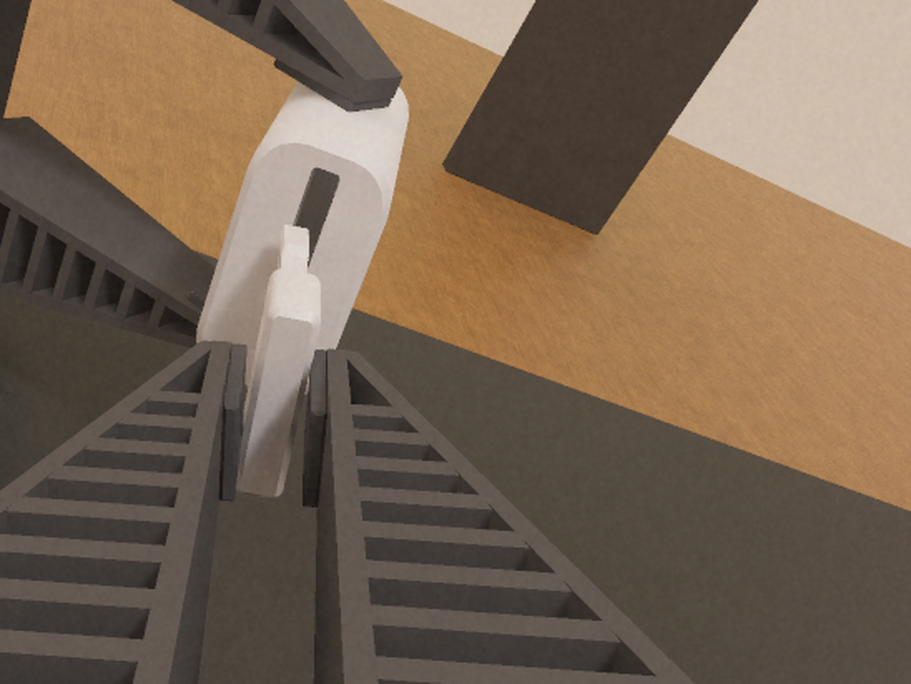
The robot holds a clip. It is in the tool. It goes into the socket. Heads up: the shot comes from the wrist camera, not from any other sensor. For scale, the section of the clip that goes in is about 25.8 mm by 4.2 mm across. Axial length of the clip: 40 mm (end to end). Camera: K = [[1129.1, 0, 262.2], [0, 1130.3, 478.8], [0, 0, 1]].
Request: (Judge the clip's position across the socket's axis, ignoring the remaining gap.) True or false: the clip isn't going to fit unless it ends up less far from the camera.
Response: True

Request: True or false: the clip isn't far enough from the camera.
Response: False

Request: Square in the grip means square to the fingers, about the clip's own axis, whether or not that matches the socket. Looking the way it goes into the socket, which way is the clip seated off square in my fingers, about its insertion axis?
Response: Clockwise

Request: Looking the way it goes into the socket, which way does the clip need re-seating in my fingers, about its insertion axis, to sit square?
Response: Counterclockwise
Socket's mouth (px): (300, 245)
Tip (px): (282, 292)
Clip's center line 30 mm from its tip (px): (276, 377)

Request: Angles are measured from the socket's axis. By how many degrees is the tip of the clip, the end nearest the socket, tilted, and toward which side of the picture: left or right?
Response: 6.8° to the left

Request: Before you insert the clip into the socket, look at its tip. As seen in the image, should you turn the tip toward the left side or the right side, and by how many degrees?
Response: The right side, 6.8 degrees
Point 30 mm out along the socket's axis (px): (273, 318)
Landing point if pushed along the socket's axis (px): (285, 286)
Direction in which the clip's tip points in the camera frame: [0.04, -0.54, 0.84]
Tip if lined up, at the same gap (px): (298, 252)

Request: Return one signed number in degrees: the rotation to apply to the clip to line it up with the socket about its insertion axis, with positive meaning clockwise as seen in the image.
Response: 7.5

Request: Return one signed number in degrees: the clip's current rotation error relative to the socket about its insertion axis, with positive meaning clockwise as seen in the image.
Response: -7.5
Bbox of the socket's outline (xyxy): [262, 165, 341, 320]
